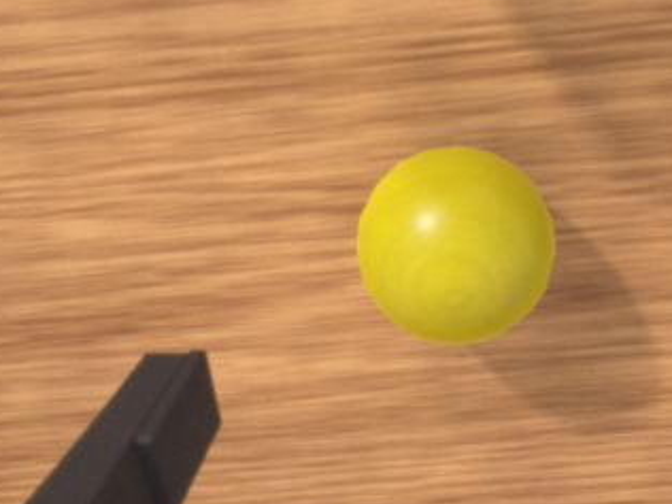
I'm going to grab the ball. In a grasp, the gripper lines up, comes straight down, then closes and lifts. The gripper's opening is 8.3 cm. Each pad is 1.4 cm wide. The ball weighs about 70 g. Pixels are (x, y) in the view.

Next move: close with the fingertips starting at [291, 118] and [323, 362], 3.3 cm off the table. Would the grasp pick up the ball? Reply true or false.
false
